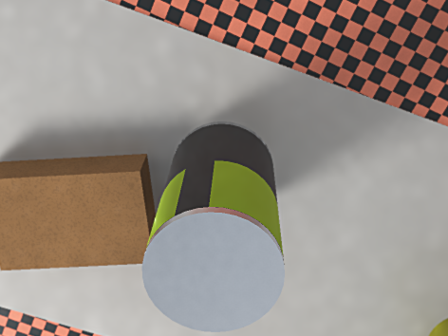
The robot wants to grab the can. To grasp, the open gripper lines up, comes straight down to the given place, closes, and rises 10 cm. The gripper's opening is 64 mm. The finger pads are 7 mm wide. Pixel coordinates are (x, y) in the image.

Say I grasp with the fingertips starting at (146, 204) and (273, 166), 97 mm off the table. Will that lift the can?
No
